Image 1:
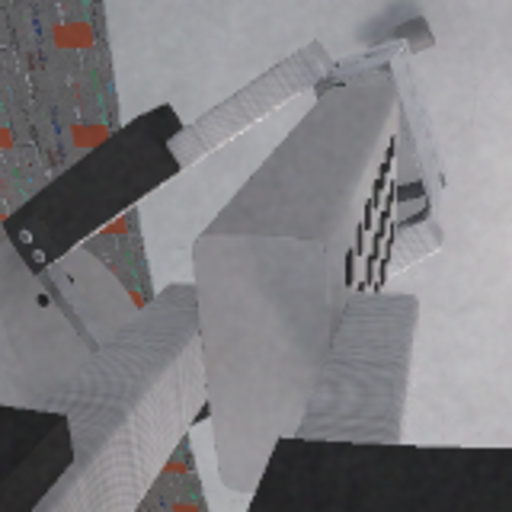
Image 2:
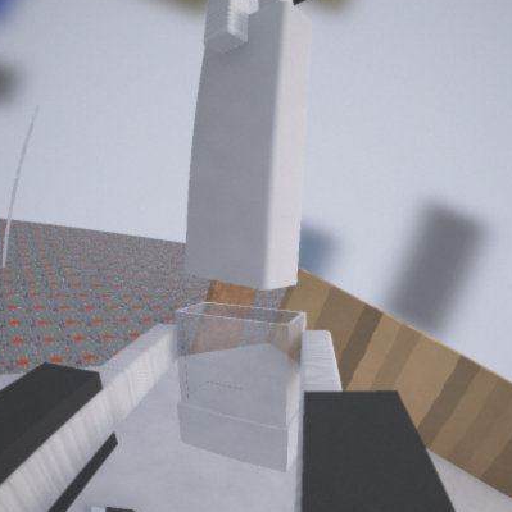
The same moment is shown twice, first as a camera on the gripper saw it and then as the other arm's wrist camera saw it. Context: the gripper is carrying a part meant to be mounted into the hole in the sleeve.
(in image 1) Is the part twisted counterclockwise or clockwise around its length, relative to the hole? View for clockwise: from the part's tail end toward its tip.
clockwise
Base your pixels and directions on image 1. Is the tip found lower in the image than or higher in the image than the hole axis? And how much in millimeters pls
1.0 mm lower
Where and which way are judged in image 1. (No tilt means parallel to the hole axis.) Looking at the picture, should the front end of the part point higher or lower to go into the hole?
lower
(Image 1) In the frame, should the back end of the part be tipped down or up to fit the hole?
up
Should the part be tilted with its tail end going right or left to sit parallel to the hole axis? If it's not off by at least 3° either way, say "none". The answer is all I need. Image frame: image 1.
none
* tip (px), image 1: [361, 169]
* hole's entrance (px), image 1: [376, 154]
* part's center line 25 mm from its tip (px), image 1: [347, 199]
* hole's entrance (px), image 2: [240, 312]
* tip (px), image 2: [237, 278]
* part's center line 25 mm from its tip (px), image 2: [239, 212]
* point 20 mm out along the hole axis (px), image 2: [240, 261]
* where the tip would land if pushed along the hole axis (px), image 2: [236, 313]
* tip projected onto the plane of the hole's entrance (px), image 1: [367, 157]
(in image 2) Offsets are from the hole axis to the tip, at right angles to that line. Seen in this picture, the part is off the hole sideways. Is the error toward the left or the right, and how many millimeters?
Toward the left, 1.2 mm
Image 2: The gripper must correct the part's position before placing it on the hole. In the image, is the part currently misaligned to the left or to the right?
To the left
